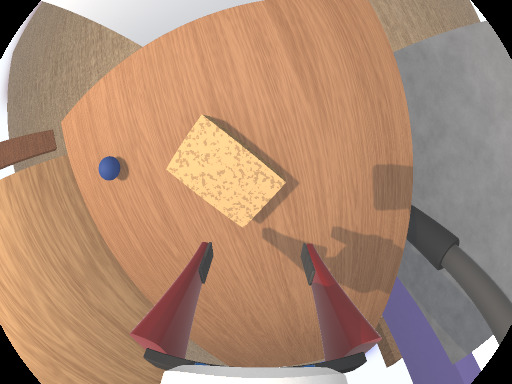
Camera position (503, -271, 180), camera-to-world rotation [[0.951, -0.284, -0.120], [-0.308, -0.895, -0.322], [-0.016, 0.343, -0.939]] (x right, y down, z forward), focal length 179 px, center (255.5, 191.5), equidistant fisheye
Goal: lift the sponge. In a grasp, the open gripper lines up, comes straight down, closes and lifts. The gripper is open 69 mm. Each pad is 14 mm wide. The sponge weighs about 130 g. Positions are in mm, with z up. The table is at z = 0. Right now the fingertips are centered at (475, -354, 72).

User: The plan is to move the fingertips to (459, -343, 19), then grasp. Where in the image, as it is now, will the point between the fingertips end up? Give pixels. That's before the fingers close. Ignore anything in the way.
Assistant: (239, 213)

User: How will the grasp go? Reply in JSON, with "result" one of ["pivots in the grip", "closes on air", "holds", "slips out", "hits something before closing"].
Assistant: {"result": "slips out"}

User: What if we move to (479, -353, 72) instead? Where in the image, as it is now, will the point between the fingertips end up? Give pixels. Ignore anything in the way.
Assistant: (261, 248)

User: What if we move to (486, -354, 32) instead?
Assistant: (268, 221)
